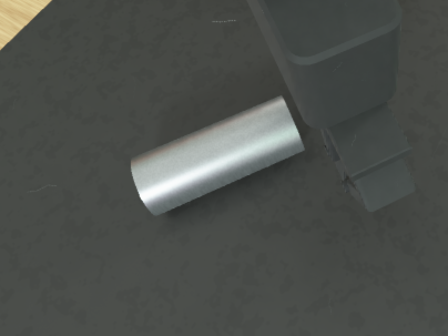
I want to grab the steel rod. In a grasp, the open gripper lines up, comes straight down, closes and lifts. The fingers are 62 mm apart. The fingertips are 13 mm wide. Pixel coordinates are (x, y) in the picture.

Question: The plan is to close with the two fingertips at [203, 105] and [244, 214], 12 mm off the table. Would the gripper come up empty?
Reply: No.
